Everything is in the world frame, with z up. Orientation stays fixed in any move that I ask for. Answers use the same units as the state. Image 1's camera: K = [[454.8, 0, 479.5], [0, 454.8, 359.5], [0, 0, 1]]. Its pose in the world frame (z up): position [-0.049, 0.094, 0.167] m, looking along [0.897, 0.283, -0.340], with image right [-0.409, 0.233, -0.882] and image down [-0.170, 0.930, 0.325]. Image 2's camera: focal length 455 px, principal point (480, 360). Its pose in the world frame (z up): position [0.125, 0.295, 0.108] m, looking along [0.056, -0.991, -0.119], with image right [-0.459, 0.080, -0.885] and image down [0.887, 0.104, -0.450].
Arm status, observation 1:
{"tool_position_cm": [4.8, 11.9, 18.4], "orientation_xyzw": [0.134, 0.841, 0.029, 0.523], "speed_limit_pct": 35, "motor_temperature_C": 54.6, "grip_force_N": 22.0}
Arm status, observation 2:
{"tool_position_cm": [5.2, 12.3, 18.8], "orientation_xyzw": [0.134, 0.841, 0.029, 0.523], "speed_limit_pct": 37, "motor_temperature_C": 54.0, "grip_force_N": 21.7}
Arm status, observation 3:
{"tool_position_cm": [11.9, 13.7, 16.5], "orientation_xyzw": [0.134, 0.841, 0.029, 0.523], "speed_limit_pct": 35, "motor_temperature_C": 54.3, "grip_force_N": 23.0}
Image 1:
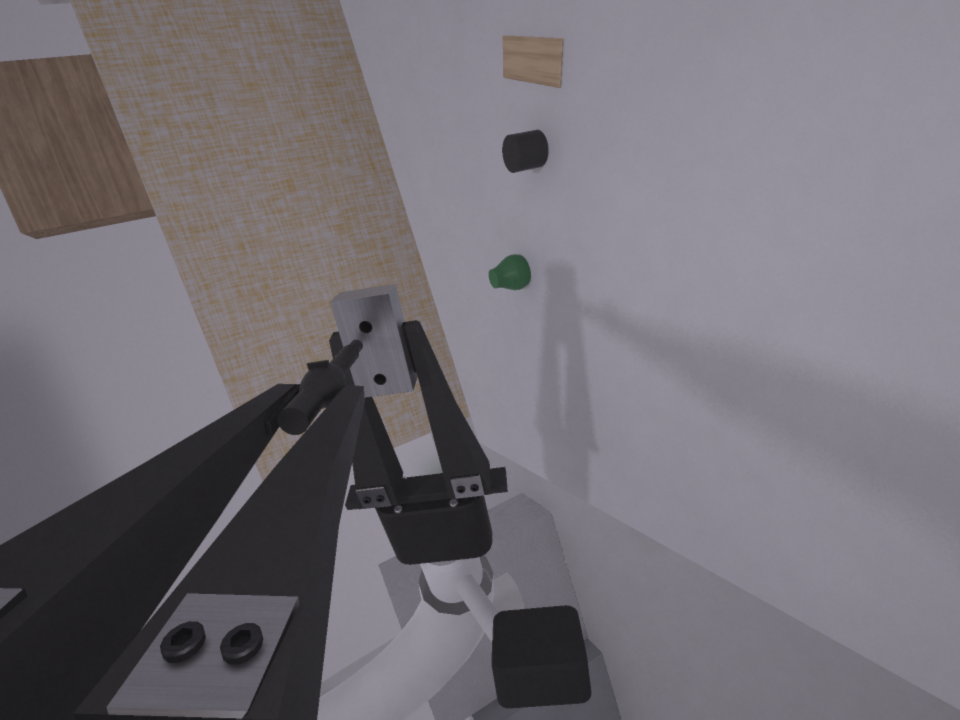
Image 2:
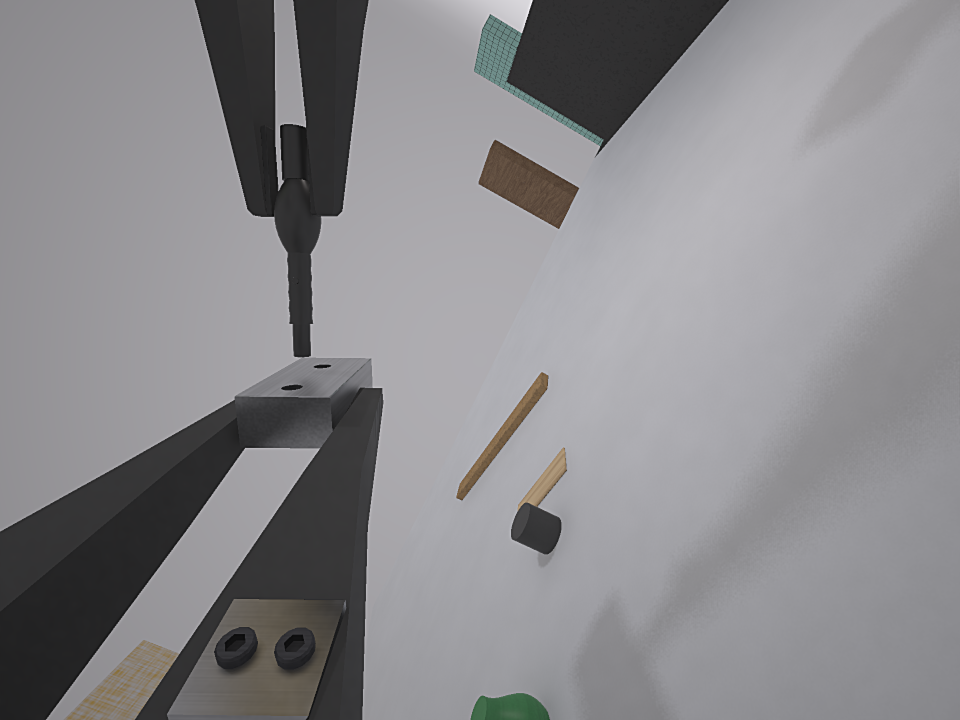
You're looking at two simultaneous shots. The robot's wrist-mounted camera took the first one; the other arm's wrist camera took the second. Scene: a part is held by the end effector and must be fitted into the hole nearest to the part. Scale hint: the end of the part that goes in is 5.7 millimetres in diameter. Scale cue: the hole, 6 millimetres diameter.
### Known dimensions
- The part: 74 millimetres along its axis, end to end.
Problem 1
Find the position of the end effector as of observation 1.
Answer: [4.8, 11.9, 18.4]
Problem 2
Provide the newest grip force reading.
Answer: 23.0 N
